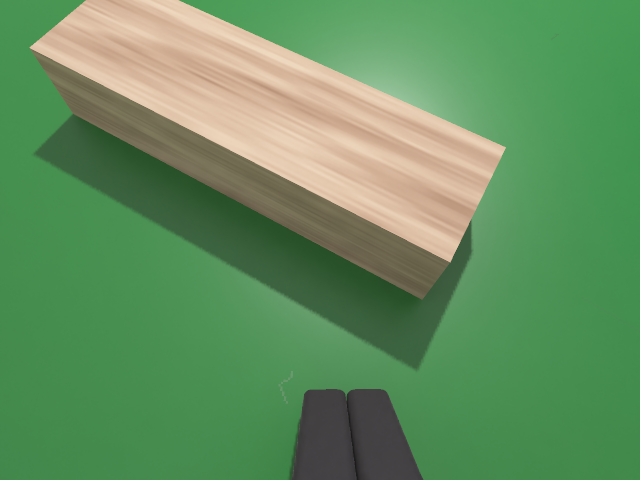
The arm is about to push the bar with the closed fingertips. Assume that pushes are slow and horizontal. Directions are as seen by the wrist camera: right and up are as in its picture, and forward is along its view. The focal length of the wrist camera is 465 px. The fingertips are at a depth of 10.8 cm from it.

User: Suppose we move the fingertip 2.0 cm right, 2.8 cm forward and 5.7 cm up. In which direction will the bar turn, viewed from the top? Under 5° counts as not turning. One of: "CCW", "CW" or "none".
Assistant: CCW

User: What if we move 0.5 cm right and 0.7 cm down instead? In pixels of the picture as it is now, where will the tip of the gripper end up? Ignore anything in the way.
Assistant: [365, 434]

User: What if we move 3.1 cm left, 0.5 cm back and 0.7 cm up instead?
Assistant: [206, 380]
